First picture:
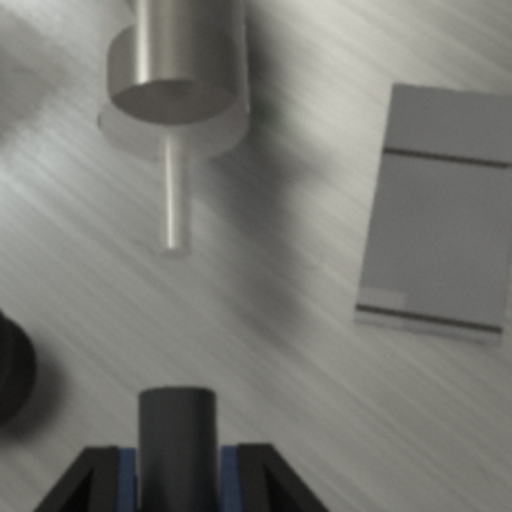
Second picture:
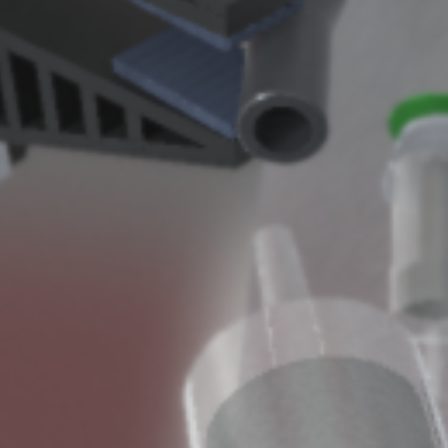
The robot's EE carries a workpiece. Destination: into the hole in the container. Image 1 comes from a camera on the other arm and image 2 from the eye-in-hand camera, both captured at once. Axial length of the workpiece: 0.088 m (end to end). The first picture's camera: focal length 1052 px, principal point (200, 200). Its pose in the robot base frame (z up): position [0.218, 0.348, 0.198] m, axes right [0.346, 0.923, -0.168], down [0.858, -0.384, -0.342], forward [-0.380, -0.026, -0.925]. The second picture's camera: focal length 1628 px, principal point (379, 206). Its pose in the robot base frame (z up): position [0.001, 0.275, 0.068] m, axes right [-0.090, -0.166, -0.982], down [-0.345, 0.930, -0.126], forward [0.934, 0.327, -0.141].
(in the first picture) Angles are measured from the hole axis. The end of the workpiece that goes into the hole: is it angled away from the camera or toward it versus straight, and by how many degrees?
Toward the camera, 11°
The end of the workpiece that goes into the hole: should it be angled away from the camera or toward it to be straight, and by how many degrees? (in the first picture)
Away from the camera, 11°
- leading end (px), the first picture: (175, 254)
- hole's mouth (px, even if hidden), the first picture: (177, 391)
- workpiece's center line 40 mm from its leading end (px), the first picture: (172, 36)
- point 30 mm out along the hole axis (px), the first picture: (174, 187)
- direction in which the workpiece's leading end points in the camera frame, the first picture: [0.02, 0.87, -0.49]
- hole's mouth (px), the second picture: (282, 130)
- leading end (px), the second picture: (273, 239)
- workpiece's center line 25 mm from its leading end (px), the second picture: (308, 404)
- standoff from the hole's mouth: 19.8 mm
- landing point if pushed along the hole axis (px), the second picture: (282, 130)
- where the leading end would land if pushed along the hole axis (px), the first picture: (177, 391)
